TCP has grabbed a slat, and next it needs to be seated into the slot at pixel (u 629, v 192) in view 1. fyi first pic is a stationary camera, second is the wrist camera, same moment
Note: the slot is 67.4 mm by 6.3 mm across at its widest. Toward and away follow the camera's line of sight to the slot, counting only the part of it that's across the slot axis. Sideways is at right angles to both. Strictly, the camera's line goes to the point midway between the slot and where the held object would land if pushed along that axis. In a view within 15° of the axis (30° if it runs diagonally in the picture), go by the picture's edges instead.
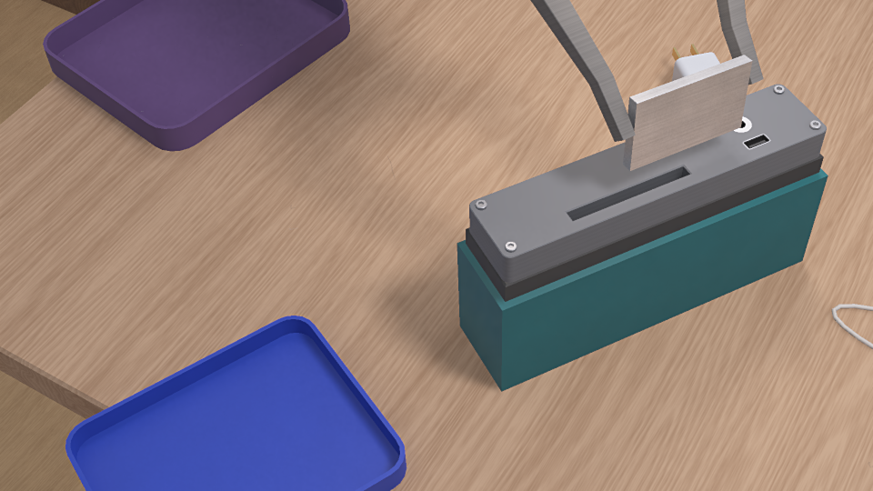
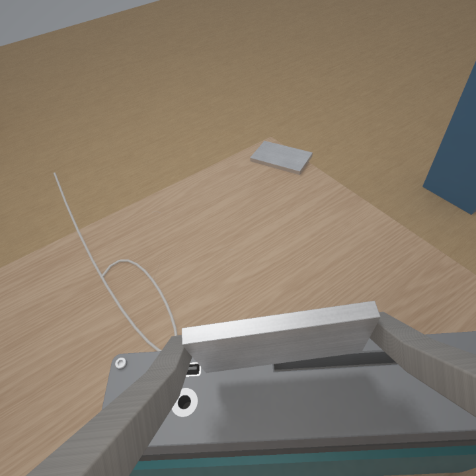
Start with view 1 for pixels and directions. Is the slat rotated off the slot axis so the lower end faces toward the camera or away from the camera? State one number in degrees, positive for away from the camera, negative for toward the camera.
-7

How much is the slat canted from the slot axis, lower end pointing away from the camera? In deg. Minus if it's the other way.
-7

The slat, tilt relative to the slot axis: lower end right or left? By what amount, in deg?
1 deg right

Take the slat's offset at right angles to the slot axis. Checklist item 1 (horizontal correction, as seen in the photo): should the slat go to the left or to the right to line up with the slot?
Left

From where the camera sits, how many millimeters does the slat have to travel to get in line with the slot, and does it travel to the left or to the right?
22.4 mm, to the left

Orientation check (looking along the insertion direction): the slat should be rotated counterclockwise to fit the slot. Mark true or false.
False

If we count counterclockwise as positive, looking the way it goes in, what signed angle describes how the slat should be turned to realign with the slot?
-3°

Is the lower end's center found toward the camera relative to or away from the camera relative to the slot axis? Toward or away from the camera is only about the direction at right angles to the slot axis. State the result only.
away

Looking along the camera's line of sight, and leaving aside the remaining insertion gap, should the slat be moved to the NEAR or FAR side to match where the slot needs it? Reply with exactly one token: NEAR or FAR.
NEAR

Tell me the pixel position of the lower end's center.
[682, 146]

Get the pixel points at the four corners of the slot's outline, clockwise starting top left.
[566, 211], [683, 165], [690, 173], [572, 220]

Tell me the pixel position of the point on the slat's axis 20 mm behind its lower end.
[687, 112]

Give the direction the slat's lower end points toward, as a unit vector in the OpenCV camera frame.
[0.03, 0.74, 0.68]

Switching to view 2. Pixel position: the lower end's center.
[281, 356]

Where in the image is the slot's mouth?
[345, 360]

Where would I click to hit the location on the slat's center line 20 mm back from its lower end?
[279, 341]

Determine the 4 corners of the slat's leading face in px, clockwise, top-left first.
[205, 359], [357, 338], [361, 352], [206, 373]

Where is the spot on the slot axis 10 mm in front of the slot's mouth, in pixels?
[349, 351]

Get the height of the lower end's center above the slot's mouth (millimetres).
15.7

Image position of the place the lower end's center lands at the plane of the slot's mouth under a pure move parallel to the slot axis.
[281, 369]

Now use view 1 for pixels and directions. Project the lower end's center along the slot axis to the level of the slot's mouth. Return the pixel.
[678, 168]
